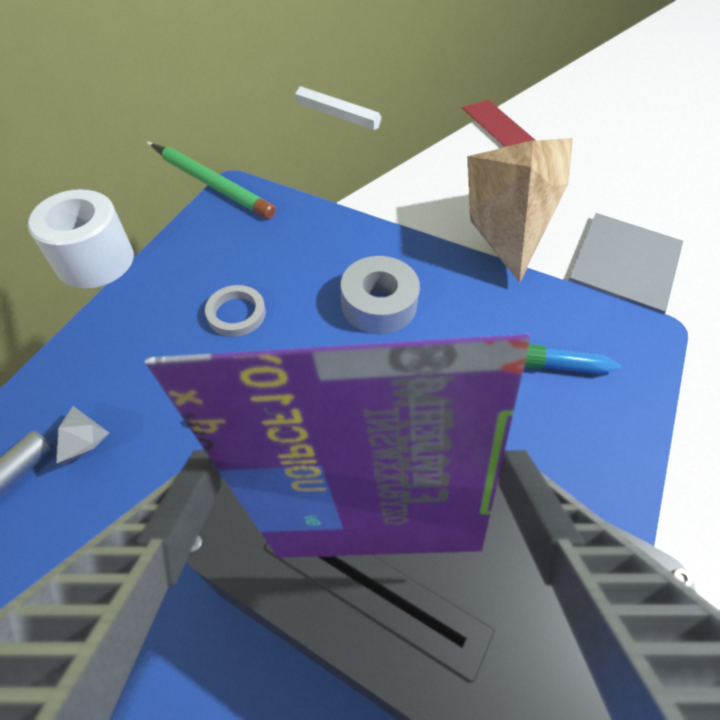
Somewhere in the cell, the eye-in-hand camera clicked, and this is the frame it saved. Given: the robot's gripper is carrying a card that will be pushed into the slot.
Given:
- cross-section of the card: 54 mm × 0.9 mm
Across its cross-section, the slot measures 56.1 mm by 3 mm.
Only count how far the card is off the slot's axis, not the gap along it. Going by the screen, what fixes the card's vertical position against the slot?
Bring it lower

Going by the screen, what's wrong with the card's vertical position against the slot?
It's high

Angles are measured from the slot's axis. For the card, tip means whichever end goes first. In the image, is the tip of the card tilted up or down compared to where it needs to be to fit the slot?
down

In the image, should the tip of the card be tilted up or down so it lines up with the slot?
up

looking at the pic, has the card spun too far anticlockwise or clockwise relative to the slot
anticlockwise

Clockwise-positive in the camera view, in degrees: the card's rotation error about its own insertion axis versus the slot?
-31°

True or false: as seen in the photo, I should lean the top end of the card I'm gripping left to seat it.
False

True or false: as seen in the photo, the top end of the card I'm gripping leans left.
True
